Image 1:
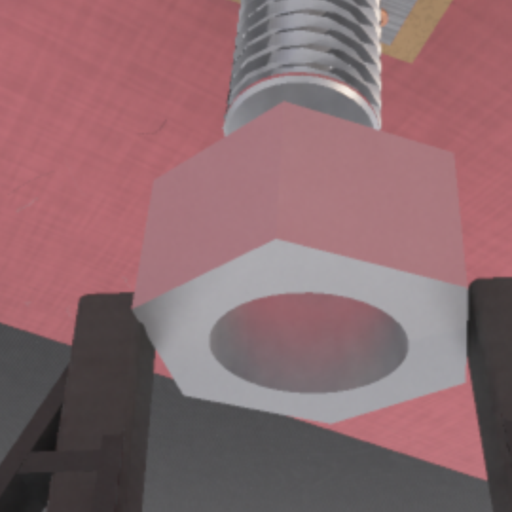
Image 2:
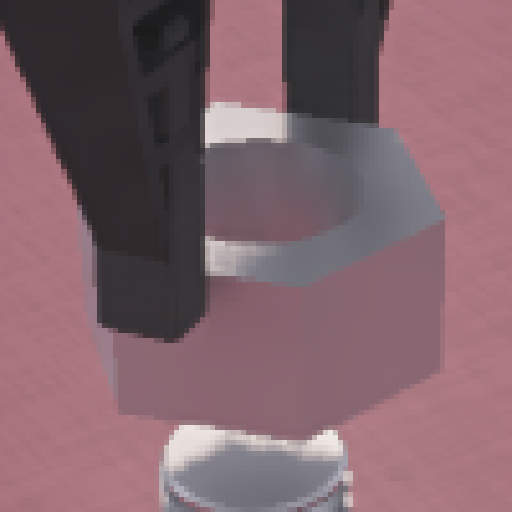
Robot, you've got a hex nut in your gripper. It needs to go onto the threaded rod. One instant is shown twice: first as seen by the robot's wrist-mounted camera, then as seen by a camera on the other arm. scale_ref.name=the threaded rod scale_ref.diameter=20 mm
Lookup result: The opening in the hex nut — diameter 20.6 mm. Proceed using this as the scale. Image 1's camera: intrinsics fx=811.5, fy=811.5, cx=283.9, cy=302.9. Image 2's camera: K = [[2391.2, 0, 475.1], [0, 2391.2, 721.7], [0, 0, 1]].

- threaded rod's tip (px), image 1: (301, 139)
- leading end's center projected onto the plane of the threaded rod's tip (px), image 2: (266, 445)
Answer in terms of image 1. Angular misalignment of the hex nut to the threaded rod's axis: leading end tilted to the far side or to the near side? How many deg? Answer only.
0°
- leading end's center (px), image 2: (261, 344)
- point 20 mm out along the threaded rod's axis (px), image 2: (246, 285)
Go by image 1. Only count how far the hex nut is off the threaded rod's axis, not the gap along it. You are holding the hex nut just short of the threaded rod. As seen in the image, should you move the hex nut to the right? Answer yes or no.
No
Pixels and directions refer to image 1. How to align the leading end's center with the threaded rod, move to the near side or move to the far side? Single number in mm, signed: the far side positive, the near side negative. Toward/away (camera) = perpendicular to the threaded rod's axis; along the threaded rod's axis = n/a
0
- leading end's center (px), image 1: (311, 220)
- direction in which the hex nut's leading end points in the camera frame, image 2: [-0.03, 0.76, 0.65]
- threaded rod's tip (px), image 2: (254, 454)
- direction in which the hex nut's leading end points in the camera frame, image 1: [0.04, -0.84, 0.55]
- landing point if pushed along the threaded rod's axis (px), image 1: (316, 142)
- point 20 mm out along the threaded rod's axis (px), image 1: (291, 271)
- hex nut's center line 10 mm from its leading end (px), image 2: (259, 255)
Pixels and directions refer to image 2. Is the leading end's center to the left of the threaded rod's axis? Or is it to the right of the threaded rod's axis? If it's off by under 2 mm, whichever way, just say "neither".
neither
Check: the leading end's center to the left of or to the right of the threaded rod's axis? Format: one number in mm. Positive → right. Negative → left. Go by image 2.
+1
